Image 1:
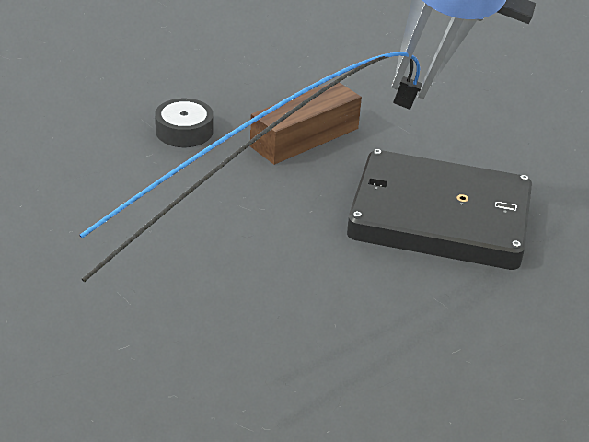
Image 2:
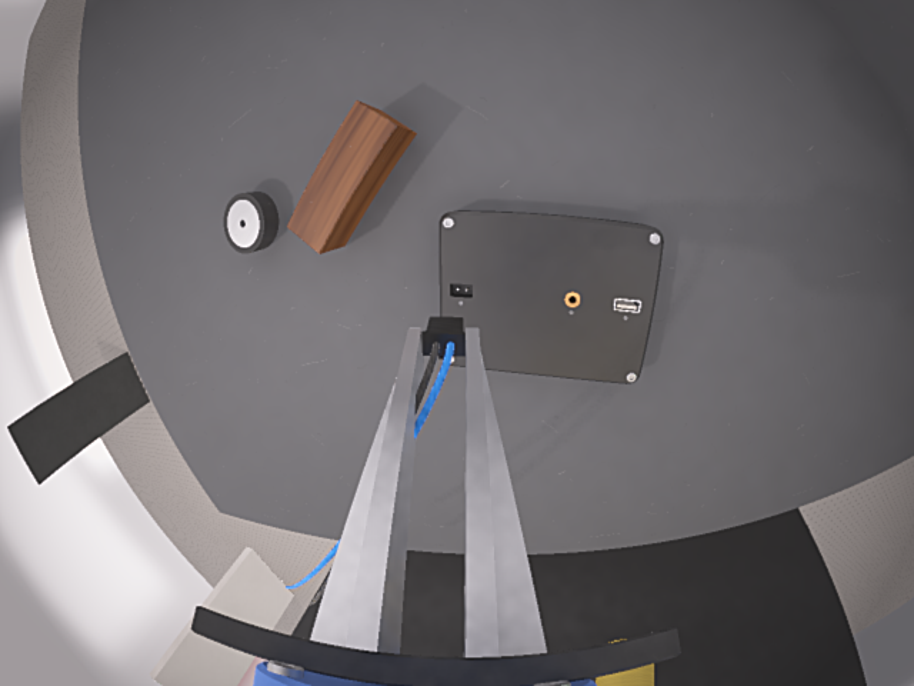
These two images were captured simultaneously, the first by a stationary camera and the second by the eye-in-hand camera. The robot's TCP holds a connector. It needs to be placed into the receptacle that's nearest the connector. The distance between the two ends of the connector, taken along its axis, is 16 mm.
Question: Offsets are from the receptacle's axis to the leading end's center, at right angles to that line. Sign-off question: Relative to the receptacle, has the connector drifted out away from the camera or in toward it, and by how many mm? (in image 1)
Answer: Out away from the camera, 3 mm
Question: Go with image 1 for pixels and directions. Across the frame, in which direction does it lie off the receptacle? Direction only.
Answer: right
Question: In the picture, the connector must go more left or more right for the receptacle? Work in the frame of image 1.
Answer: More left
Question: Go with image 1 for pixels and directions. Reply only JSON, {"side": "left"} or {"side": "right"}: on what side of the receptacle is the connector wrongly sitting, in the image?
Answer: {"side": "right"}
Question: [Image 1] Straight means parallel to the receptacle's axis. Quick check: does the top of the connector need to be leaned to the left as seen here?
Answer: Yes.
